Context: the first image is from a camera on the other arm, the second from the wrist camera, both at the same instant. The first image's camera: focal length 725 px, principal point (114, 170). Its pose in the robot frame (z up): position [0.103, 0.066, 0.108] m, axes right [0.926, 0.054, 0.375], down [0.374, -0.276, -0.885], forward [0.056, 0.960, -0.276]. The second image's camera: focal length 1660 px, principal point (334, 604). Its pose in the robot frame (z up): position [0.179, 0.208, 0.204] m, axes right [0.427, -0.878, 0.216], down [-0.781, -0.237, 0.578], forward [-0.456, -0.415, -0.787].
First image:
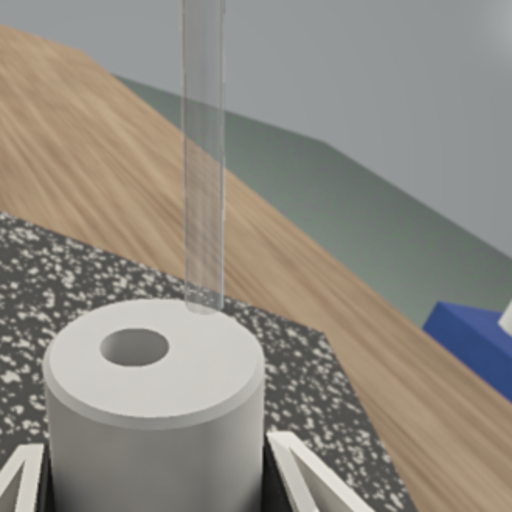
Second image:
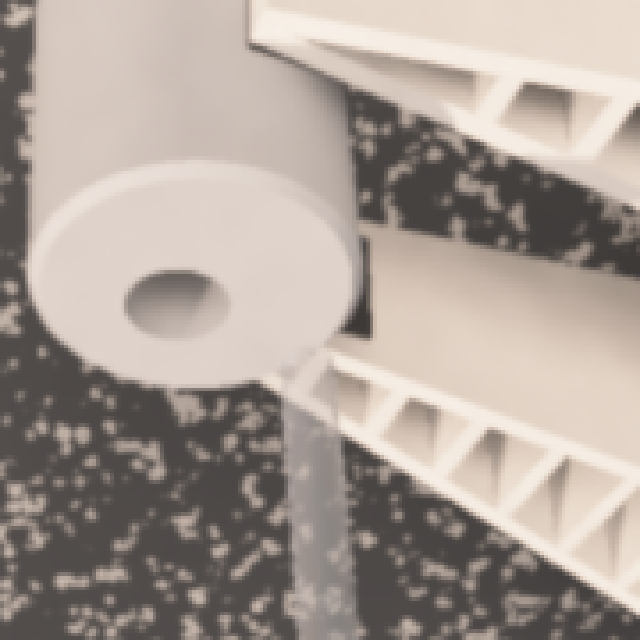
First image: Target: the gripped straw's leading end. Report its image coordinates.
(204, 304)
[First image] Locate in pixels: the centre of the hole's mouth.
(134, 346)
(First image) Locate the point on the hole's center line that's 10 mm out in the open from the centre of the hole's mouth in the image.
(131, 286)
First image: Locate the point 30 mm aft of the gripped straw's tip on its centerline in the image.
(203, 78)
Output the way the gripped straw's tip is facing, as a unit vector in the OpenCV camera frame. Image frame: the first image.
[0.04, 0.94, 0.33]
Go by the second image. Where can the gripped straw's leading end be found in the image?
(306, 363)
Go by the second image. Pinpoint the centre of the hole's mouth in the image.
(177, 305)
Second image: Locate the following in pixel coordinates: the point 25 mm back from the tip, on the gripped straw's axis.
(325, 597)
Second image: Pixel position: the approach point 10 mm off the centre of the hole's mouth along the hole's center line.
(179, 387)
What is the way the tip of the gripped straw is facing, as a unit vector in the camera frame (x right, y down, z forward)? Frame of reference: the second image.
[-0.07, -0.86, 0.50]
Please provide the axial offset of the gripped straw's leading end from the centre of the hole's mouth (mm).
11.6 mm
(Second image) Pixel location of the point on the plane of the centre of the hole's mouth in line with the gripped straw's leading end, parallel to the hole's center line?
(299, 267)
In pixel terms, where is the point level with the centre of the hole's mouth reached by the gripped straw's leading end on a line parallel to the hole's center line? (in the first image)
(204, 380)
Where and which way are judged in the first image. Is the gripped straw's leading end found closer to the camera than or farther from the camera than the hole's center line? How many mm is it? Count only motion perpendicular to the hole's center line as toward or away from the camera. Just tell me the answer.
closer, 8.3 mm
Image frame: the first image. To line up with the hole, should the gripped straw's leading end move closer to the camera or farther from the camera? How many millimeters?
farther, 8.3 mm
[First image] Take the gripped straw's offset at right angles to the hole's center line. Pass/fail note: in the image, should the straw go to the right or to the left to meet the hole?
To the left
